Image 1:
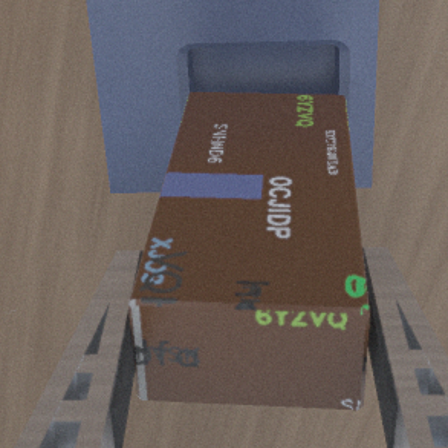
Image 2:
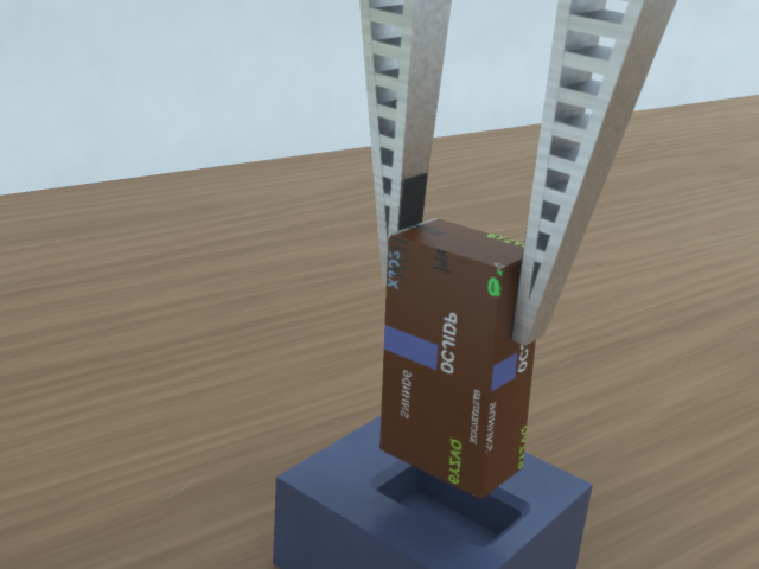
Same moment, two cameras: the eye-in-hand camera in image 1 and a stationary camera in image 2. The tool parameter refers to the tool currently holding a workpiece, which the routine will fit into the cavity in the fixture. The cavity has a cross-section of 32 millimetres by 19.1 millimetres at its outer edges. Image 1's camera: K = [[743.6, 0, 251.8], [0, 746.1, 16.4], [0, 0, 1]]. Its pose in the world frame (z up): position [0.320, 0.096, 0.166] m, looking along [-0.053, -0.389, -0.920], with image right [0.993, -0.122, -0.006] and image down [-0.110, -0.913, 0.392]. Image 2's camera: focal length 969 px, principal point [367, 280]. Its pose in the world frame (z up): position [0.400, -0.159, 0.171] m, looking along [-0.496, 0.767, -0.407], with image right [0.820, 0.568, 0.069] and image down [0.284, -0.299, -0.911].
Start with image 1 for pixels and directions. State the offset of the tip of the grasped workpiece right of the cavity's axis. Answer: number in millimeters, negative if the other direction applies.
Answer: +0.4
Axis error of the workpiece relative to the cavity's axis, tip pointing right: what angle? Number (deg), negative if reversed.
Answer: +3
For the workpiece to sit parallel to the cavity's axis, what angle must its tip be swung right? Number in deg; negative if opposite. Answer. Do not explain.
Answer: -3
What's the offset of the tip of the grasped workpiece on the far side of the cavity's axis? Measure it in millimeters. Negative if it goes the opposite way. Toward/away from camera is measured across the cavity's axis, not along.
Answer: +2.5
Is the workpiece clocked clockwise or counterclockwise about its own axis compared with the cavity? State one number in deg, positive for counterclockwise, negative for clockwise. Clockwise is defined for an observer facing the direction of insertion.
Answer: -1
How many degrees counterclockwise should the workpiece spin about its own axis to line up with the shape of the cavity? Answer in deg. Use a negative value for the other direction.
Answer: +1
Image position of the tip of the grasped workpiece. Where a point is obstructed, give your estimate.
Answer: [266, 131]
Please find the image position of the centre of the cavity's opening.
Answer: [264, 91]
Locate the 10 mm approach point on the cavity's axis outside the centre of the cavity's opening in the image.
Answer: [264, 115]
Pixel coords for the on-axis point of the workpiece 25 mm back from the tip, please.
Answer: [260, 210]
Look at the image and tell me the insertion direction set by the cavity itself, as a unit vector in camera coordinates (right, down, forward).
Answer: [0.01, -0.39, 0.92]
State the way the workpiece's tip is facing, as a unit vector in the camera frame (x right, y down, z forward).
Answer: [0.06, -0.39, 0.92]
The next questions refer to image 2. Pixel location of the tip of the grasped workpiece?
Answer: [449, 459]
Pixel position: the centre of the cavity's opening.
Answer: [449, 494]
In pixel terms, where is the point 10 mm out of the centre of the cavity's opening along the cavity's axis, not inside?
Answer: [453, 461]
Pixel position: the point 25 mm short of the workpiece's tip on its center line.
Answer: [456, 366]
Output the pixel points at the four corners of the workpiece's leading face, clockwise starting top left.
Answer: [380, 450], [422, 425], [520, 469], [480, 498]
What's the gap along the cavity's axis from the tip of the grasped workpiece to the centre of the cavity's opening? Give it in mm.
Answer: 11.7 mm
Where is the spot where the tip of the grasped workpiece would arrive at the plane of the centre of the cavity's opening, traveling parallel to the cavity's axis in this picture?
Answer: [444, 499]
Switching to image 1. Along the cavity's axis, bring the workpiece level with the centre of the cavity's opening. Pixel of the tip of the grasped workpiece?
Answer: [266, 101]
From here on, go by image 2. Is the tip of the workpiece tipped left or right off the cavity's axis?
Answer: right
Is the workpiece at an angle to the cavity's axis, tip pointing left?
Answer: no
